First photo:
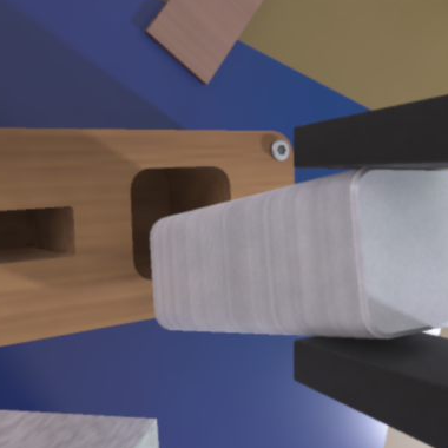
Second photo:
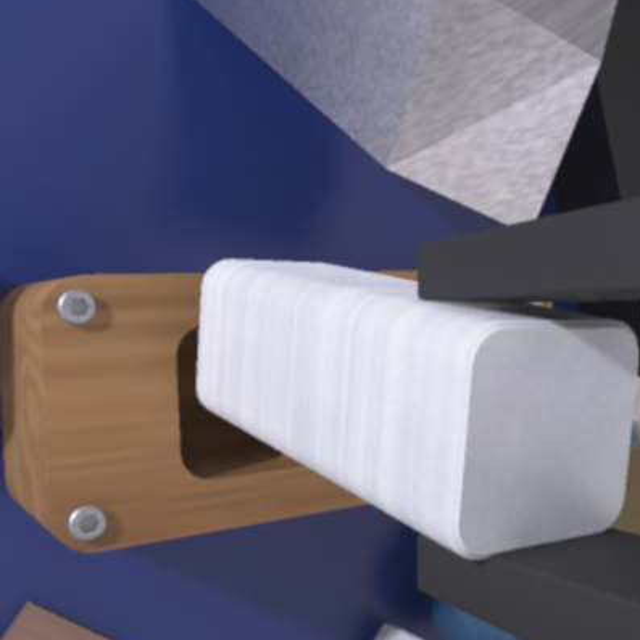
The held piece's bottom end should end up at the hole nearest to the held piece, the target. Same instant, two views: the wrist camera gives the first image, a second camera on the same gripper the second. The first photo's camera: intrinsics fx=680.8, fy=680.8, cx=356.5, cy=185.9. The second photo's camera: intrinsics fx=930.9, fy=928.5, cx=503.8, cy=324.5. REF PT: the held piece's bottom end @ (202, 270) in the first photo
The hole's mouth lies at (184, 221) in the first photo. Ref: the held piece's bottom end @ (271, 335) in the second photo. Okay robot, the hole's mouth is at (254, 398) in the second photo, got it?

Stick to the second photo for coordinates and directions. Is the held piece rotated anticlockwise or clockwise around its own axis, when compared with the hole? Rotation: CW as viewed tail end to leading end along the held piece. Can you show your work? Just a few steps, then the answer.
Across its leading end, its midline runs from (267, 404) to (275, 265)
Matched to the hole, that would run from (270, 404) to (272, 265)
So it's rolled about 3° clockwise
=> clockwise
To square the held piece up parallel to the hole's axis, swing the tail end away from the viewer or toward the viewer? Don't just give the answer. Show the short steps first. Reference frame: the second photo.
Leading end at (271, 335)
50 mm back along its center line: (422, 389)
If it were straight, that would be at (414, 339)
The difference has a component of 15.3 px away from the viewer
At about 6.17 px/mm, that's 15.3 / 6.17 = 2.5 mm
Its tail end leans asin(2.5 / 50) = 3° that way, so its leading end points toward the viewer
=> toward
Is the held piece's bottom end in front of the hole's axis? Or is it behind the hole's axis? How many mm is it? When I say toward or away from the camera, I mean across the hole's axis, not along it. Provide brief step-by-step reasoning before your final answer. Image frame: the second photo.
The second photo: leading end at (271, 335), hole at (254, 398)
The first photo: leading end at (202, 270), hole at (184, 221)
Let g be the gap along the axis, d the offset away from the second photo's camera, and s the offset downward in the second photo
s ≈ -11.9 mm
In the second photo it looks 0.8 mm out along the axis: 0.37 g + 0.92 d + 0.08 s = 0.8
In the first photo it looks 5.6 mm out along the axis: 0.46 g - 0.89 d + 0.02 s = 5.6
Solving: g = 9.2 mm, d = -1.8 mm
=> in front, 1.8 mm
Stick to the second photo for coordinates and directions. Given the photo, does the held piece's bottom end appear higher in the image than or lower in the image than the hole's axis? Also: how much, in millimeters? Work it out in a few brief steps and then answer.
Leading end at (271, 335), hole at (254, 398)
Gap along the axis ≈ 9.1 mm
Pushed straight in, it lands at (252, 335)
Its miss has a component of 62.6 px toward the top of the picture
Scale that way ≈ 5.28 px/mm
Offset = 62.6 / 5.28 = 11.9 mm
=> higher, 11.9 mm
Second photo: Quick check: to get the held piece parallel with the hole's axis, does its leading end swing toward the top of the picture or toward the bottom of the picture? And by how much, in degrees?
down, 8 degrees
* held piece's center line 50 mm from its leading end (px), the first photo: (320, 257)
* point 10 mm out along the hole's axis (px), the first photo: (203, 222)
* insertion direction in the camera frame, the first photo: [-0.67, 0.00, 0.75]
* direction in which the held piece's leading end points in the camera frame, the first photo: [-0.63, 0.14, 0.76]
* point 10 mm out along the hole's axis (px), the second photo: (275, 401)
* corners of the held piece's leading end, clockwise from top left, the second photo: (205, 262), (339, 268), (330, 400), (198, 408)
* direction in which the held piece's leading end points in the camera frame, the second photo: [-0.61, -0.14, 0.78]
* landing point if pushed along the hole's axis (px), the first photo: (185, 267)
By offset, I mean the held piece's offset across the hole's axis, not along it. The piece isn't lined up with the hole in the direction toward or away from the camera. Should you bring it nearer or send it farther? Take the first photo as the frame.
Nearer
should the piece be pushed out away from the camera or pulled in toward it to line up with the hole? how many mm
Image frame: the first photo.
pulled in toward the camera, 2.4 mm
